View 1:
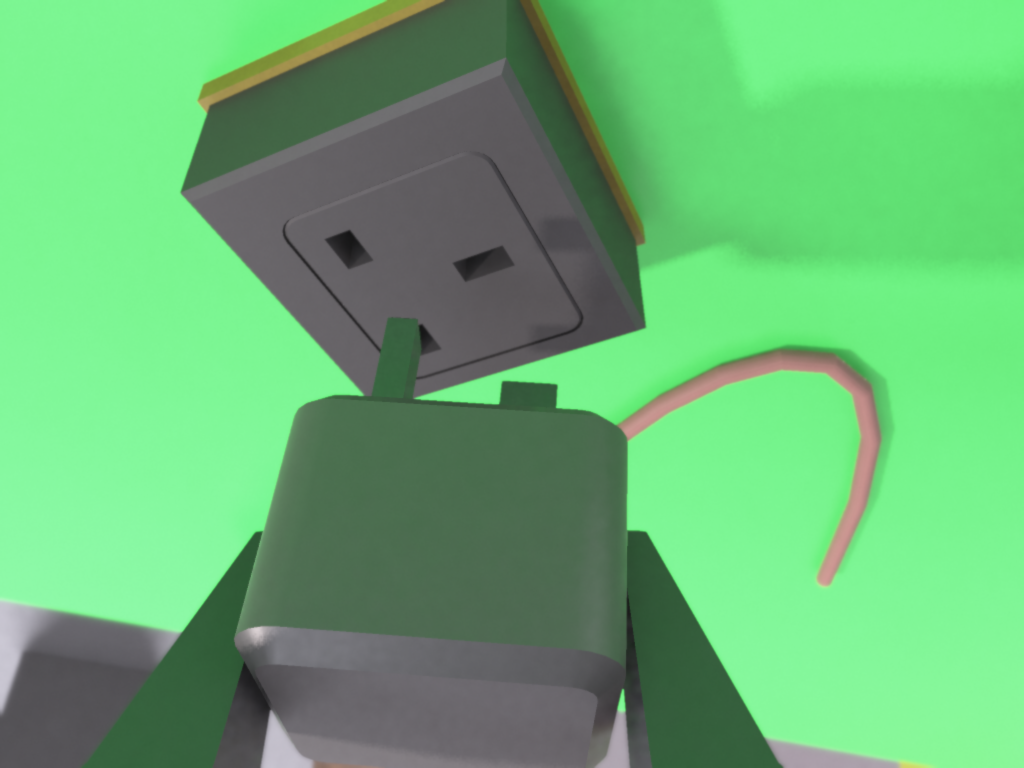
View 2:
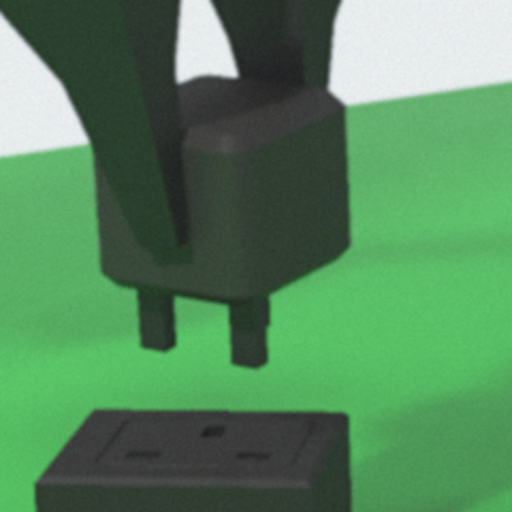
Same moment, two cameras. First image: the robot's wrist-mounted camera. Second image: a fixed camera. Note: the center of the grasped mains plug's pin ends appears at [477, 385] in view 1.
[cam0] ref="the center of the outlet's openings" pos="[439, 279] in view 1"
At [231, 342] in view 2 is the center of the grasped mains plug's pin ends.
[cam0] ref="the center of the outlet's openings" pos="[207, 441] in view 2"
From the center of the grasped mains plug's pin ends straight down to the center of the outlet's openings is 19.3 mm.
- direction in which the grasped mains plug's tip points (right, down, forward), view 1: [0.08, -0.79, 0.61]
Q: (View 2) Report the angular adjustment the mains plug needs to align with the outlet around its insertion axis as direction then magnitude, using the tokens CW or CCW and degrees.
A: CCW 25
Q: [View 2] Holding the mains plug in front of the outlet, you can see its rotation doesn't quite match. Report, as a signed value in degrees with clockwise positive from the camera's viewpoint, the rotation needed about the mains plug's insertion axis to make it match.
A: -25 degrees
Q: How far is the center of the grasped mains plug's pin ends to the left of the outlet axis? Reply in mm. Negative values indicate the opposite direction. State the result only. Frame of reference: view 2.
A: -6
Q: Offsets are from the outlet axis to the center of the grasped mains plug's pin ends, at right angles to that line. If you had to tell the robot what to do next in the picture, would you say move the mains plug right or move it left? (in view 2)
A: I'd say move it left.
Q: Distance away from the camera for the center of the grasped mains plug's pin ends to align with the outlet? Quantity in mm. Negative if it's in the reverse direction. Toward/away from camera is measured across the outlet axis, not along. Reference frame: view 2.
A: -4
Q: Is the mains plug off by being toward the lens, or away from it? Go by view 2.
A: Away from the lens, 4 mm.
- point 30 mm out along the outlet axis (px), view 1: [429, 434]
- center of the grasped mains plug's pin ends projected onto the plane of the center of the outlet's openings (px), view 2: [234, 435]
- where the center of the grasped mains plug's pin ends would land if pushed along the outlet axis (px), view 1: [480, 290]
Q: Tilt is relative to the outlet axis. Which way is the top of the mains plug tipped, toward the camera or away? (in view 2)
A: toward
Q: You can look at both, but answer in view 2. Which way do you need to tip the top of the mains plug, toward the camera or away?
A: away
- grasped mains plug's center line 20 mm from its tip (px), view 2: [226, 247]
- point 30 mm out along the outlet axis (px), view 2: [201, 296]
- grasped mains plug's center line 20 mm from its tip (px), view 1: [462, 505]
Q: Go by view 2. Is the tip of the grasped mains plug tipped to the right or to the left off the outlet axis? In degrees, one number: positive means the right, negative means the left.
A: +1
